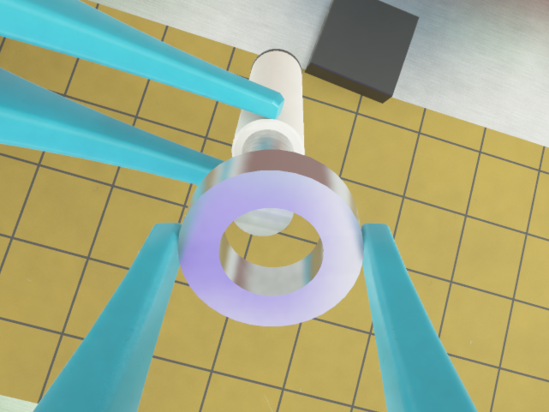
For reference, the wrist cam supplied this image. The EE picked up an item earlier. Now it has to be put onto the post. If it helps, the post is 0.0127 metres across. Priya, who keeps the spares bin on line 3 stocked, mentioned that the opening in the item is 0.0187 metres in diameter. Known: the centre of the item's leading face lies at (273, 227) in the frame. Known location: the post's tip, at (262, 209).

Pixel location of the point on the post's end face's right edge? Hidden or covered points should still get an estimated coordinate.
(293, 211)
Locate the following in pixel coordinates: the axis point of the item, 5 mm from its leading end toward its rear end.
(272, 241)
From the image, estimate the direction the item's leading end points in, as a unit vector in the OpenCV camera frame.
[-0.02, -0.40, 0.91]
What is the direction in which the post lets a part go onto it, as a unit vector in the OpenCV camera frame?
[-0.02, -0.40, 0.91]
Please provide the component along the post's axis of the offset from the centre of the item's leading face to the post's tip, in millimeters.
4.3 mm
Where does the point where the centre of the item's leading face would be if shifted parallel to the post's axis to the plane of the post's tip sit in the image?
(273, 215)
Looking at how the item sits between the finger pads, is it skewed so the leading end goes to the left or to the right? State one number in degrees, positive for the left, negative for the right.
0
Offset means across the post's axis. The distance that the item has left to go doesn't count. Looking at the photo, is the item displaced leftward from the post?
No
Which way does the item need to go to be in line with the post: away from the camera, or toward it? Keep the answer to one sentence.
It needs to go toward the camera.
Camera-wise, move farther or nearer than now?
Nearer
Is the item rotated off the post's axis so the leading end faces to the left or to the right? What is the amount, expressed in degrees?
0°
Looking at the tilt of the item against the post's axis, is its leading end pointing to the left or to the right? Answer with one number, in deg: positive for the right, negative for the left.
0
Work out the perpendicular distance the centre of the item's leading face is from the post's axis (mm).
2.8 mm
